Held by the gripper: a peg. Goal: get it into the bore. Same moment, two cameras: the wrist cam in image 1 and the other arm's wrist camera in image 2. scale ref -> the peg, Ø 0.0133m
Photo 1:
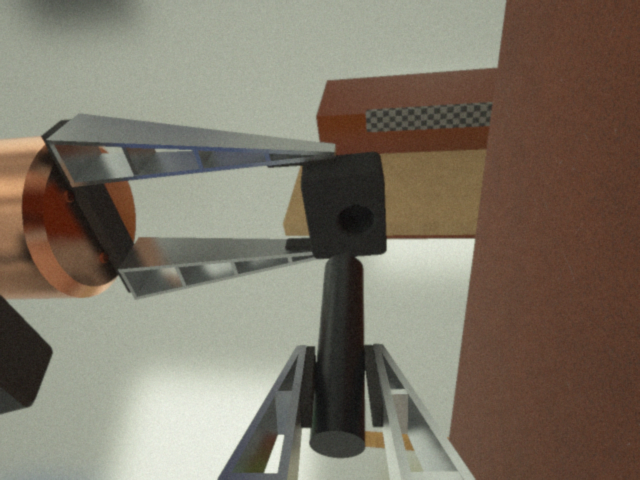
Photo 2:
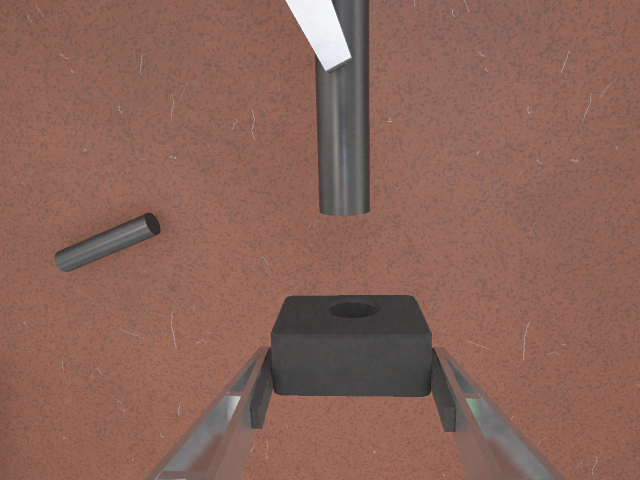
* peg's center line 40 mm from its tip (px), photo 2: [341, 48]
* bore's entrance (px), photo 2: [352, 307]

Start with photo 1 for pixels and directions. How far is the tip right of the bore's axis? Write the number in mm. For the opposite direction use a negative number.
-5.3

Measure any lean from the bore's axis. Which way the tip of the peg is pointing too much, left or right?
It points too much to the right.

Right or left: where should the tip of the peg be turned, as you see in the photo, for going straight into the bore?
left
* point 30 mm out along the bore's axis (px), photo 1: [360, 274]
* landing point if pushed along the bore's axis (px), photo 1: [342, 218]
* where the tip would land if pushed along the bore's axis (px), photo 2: [346, 314]
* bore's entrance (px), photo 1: [356, 221]

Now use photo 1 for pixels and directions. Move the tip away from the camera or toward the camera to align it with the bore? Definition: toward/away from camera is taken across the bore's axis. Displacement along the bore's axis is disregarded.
away

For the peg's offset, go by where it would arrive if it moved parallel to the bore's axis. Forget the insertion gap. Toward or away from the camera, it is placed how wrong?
Too much toward the camera

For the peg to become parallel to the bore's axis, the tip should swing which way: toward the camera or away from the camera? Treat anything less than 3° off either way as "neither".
neither
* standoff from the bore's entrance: 28.5 mm
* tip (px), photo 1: [344, 269]
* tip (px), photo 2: [344, 211]

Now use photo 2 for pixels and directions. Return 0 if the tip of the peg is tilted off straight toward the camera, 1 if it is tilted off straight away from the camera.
1

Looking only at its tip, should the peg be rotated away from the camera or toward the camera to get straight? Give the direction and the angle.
Toward the camera, 3°

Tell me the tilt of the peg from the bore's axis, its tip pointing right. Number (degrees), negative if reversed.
0
